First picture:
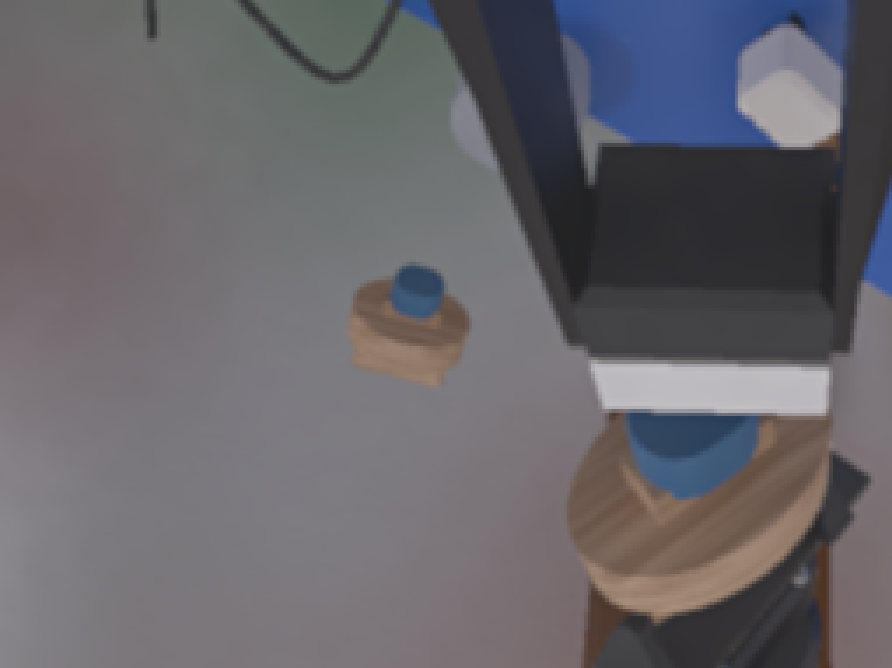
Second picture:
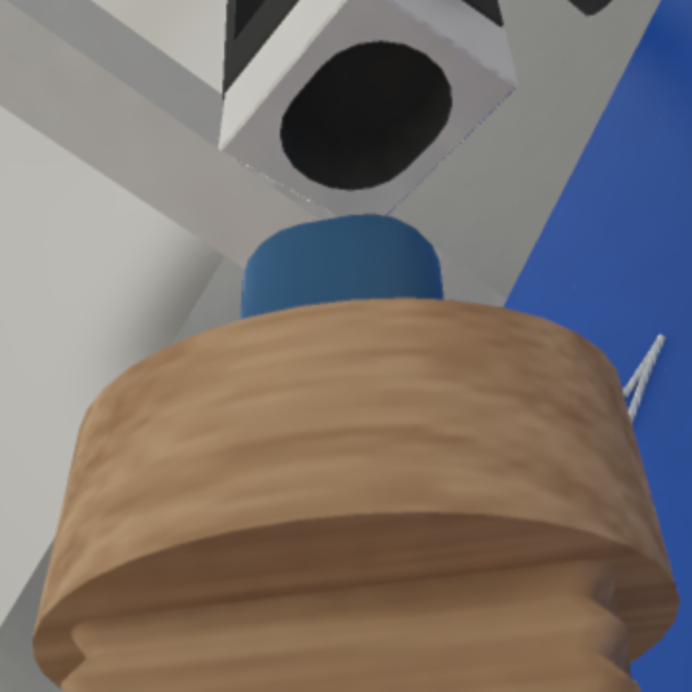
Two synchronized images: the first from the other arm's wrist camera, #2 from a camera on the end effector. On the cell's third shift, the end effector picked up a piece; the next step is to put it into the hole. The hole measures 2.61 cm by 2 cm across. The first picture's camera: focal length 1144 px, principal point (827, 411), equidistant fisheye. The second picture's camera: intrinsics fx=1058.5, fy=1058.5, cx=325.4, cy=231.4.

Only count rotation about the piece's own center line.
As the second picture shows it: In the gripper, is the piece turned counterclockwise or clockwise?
counterclockwise

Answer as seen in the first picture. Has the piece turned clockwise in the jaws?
yes

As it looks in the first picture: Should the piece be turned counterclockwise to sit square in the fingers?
yes

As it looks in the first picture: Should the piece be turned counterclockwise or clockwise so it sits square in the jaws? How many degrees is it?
counterclockwise, 13°
